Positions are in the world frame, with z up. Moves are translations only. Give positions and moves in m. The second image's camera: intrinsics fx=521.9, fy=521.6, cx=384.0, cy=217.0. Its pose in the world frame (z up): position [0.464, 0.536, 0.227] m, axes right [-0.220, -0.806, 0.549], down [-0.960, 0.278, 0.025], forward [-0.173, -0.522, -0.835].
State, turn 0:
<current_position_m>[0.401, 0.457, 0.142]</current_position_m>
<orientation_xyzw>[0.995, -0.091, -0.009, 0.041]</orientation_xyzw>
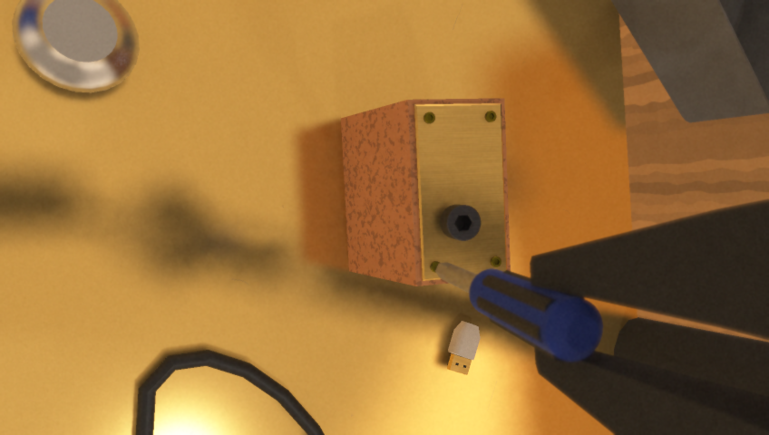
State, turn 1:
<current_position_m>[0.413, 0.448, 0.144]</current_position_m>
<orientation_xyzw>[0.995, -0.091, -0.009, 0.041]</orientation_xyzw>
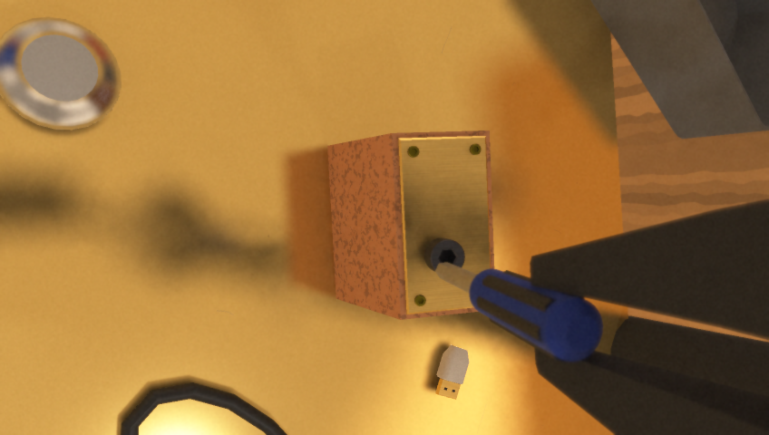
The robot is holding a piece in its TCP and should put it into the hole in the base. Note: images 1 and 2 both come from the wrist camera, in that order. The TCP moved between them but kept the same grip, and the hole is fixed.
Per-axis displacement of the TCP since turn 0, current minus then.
[0.012, -0.009, 0.002]

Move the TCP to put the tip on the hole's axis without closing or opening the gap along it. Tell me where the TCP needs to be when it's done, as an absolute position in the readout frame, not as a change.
[0.415, 0.442, 0.146]
